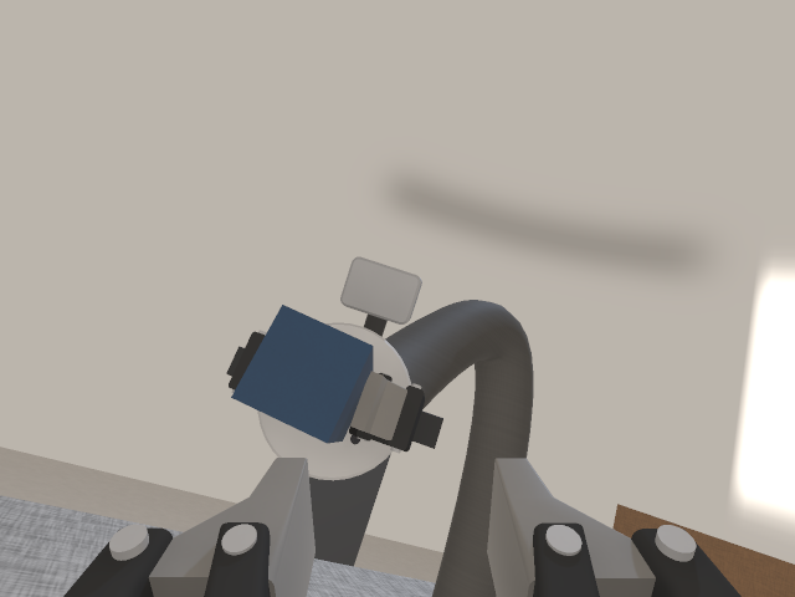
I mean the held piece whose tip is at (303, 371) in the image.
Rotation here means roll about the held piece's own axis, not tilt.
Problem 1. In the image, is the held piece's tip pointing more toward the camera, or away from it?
toward

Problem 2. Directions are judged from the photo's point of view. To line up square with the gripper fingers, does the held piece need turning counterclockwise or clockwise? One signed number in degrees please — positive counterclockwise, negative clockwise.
5.2
